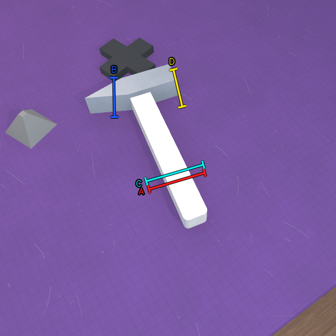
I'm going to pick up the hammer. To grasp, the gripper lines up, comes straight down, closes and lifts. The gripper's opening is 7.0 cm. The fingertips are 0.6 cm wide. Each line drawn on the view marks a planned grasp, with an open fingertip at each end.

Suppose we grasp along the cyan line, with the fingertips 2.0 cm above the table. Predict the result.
It swings in the fingers, since they grip too far from its center of mass.
